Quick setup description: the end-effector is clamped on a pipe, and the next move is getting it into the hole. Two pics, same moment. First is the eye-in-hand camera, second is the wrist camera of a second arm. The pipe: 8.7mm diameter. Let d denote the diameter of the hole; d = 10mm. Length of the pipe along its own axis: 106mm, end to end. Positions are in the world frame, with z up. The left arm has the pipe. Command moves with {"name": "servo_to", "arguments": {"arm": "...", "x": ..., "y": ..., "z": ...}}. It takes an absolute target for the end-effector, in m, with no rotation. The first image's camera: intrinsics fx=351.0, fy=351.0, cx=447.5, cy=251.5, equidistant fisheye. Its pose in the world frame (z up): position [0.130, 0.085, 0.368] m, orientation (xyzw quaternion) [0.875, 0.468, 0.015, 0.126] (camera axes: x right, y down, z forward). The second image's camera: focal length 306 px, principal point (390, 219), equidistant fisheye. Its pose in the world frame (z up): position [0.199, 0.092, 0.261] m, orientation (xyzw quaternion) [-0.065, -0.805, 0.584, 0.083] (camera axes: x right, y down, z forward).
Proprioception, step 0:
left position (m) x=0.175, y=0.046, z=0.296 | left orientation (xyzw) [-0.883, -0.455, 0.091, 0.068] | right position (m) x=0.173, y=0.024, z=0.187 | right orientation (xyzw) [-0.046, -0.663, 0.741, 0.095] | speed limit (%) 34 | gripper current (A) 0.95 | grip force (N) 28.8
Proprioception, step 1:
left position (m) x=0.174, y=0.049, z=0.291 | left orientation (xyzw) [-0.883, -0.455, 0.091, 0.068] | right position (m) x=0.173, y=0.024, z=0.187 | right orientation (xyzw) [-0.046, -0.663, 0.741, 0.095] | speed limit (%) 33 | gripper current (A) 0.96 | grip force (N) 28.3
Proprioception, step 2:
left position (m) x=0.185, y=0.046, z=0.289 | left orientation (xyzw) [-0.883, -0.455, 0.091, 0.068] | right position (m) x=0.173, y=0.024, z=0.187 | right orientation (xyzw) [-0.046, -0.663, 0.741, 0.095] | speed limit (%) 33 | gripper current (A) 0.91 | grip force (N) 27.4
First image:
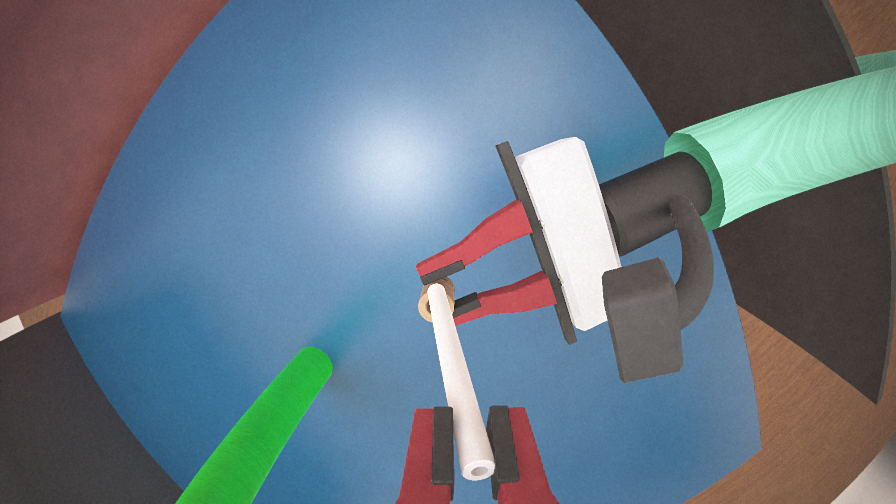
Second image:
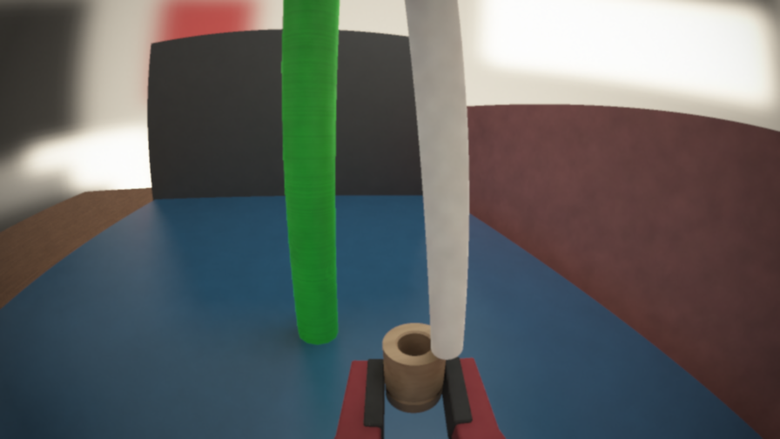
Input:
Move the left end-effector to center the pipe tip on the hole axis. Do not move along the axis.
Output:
{"name": "servo_to", "arguments": {"arm": "left", "x": 0.193, "y": 0.040, "z": 0.288}}
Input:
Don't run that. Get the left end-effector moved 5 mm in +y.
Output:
{"name": "servo_to", "arguments": {"arm": "left", "x": 0.185, "y": 0.051, "z": 0.289}}
